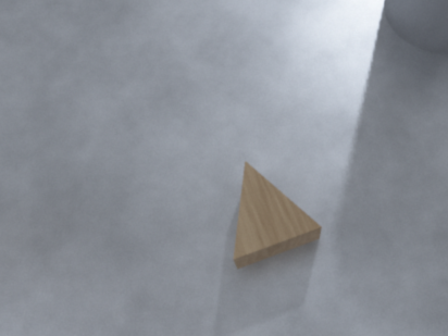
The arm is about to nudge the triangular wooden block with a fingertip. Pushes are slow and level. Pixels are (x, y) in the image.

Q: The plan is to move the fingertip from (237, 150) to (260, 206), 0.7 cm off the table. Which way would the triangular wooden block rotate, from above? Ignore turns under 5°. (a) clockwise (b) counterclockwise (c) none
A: c
